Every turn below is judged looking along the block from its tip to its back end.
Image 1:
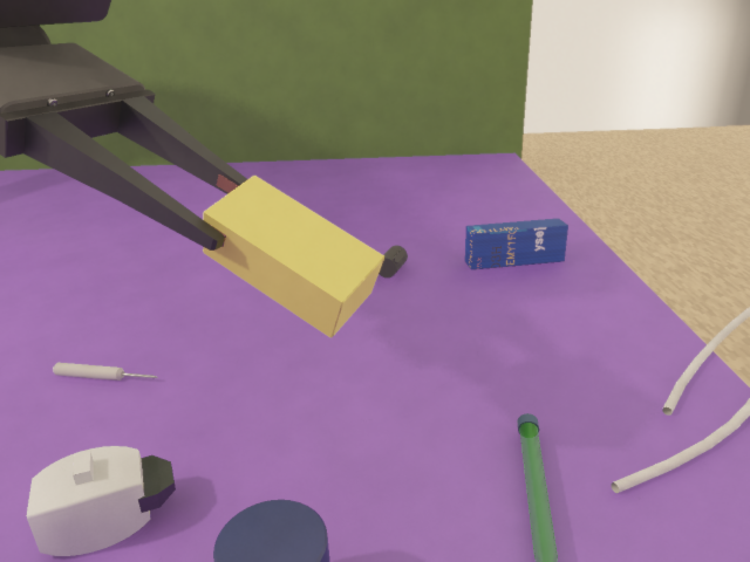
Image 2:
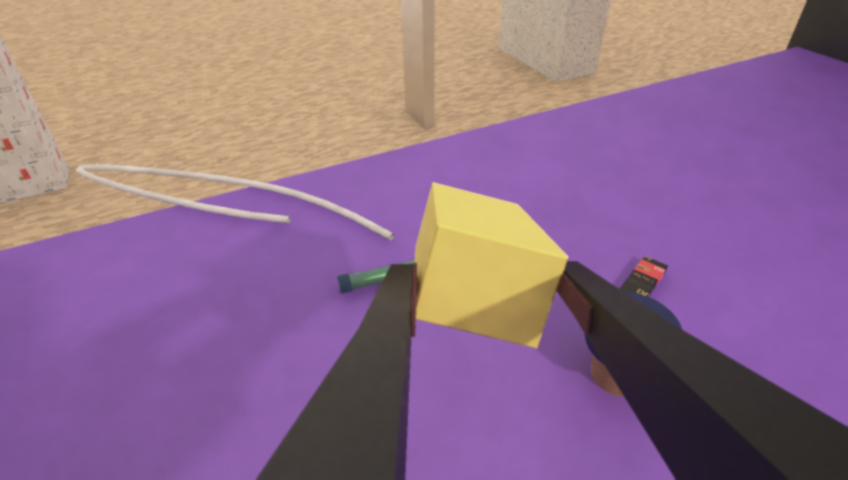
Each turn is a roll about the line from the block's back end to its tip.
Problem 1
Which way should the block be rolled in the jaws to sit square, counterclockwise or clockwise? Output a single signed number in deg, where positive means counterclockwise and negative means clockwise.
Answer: -16

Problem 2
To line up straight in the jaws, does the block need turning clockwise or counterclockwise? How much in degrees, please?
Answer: 16° clockwise
